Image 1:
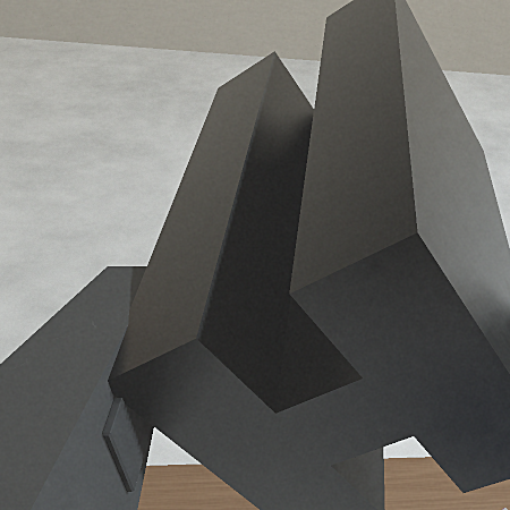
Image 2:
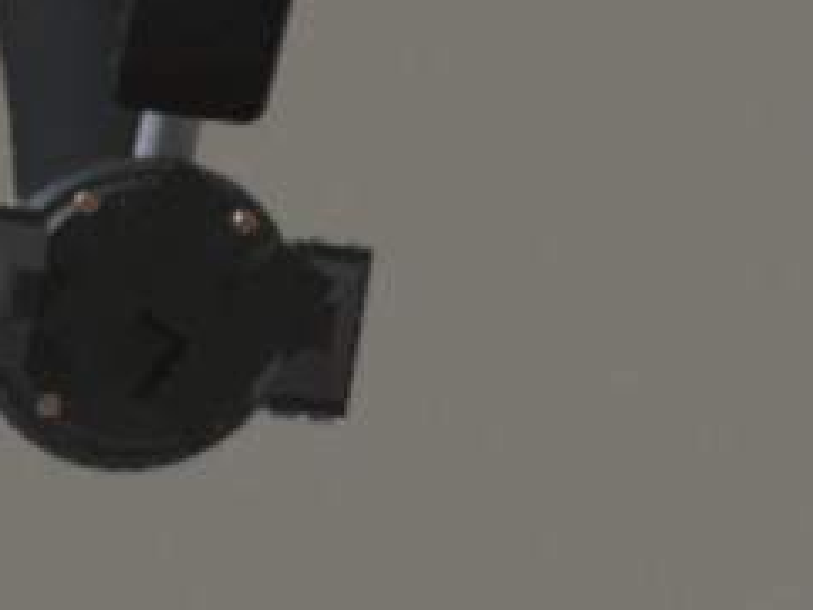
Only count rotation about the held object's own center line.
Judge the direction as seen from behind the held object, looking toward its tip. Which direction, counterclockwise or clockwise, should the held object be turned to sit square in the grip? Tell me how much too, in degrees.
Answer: clockwise, 31°

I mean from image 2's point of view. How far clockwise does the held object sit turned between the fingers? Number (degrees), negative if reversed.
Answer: 31

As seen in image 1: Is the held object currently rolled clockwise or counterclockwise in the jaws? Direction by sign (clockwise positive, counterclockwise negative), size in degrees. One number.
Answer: -31

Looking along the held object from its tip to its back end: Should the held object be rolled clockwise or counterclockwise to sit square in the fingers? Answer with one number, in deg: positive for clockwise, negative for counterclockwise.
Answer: -31
